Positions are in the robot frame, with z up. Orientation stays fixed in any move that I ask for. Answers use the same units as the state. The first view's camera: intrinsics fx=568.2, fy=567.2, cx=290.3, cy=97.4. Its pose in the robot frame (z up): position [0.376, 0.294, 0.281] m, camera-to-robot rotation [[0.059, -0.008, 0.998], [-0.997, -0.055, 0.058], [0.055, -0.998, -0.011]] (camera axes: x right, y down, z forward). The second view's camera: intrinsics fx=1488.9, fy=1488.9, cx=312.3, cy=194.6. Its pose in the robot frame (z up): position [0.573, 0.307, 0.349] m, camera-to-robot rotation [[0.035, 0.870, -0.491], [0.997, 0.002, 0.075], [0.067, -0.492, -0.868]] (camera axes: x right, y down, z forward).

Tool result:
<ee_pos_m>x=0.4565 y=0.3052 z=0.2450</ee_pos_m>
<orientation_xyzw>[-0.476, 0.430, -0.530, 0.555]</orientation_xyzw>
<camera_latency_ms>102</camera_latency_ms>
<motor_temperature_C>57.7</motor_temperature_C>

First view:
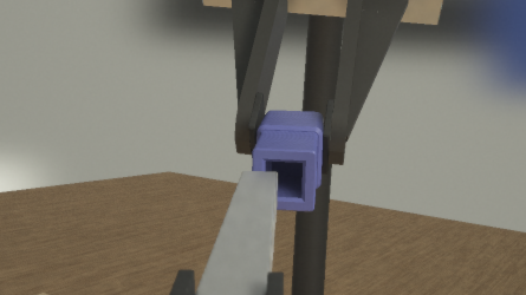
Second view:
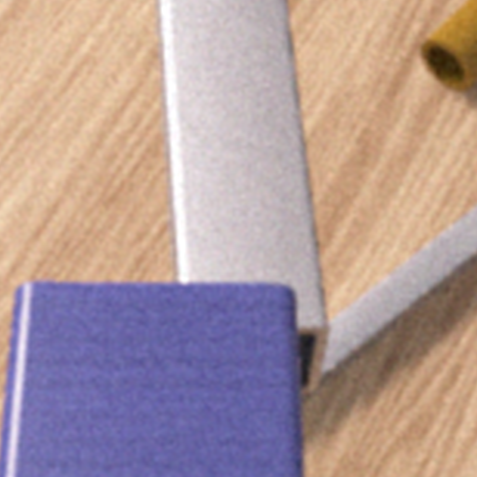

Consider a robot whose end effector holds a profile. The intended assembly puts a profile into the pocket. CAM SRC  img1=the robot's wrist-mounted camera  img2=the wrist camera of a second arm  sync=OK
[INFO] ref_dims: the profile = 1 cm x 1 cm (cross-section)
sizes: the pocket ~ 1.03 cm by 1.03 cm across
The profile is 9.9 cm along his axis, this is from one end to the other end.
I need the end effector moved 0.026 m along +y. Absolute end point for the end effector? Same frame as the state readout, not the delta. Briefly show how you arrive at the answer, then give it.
Now at x=0.4565 y=0.3052 z=0.2450
Move by x=0.0000 y=0.0260 z=0.0000
x: 0.4565 + 0.0000 = 0.4565
y: 0.3052 + 0.0260 = 0.3312
z: 0.2450 + 0.0000 = 0.2450
Answer: x=0.4565 y=0.3312 z=0.2450
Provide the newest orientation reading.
[-0.476, 0.430, -0.530, 0.555]
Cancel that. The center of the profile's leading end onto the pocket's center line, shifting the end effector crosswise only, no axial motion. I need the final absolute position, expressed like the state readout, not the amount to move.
x=0.4561 y=0.2987 z=0.2475
